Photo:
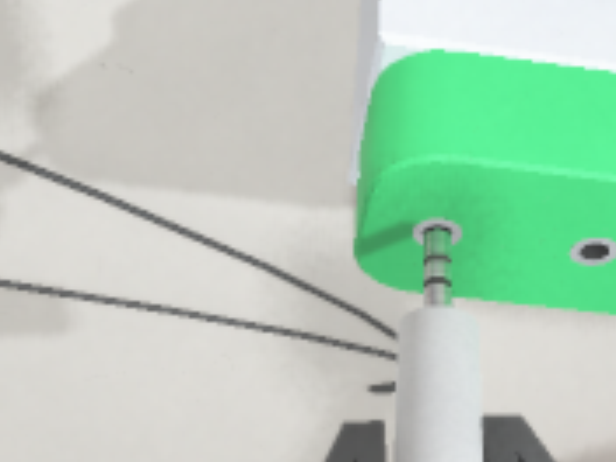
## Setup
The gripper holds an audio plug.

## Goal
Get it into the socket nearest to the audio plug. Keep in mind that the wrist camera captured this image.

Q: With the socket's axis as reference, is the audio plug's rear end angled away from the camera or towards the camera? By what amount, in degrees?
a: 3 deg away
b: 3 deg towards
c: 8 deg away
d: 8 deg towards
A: b
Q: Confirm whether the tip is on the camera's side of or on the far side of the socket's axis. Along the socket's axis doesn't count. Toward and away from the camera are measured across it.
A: Camera's side
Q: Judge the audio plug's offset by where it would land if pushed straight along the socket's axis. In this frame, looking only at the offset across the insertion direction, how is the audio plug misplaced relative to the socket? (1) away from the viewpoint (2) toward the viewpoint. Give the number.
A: 2
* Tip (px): (437, 235)
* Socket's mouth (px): (437, 233)
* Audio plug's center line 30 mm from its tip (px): (438, 453)
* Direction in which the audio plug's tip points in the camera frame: [0.03, -0.77, 0.63]
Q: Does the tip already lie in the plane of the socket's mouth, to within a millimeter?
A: No
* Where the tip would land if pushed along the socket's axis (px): (437, 216)
